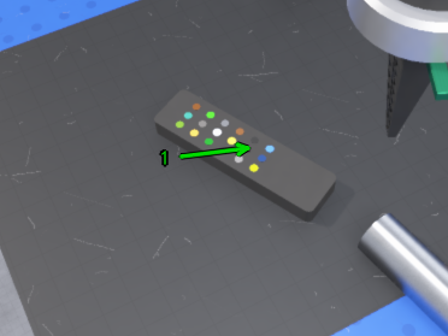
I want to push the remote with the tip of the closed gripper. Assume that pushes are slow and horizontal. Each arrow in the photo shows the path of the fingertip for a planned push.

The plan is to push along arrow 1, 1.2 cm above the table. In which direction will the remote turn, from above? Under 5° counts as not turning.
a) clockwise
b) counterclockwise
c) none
a
